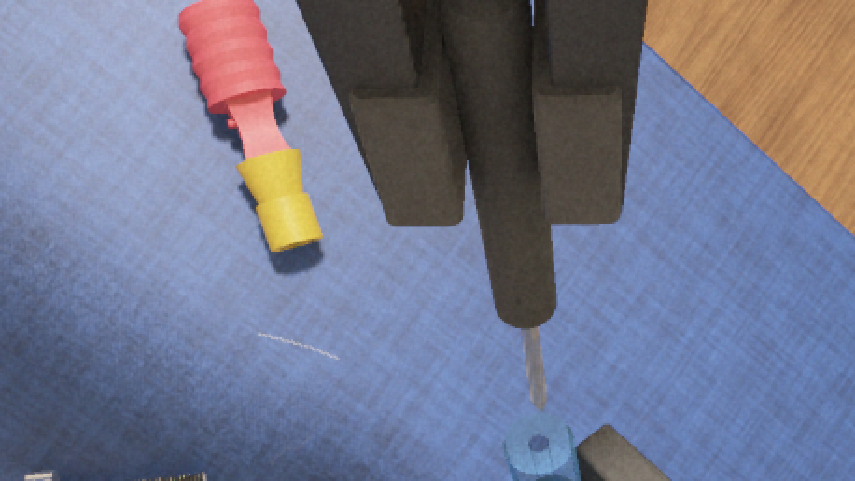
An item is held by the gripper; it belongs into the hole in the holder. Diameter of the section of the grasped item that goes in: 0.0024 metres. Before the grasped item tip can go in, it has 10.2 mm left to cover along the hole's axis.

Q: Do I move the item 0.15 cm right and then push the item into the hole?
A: No. That move goes the wrong way. Swing the item's rear end 5° to the far side, pivoting on its tip. Shift the item 0.15 cm left. Then push it straight in.
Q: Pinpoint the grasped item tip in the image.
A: (540, 410)
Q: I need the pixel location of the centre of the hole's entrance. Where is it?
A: (538, 443)
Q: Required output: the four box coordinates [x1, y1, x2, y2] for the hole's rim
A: [529, 434, 548, 451]
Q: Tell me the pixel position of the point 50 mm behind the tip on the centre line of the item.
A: (512, 205)
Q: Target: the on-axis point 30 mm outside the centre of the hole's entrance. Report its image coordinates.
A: (513, 336)
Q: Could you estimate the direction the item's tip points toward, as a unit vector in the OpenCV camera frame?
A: [0.01, 0.41, 0.91]
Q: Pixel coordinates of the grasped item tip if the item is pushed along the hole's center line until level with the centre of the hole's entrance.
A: (547, 442)
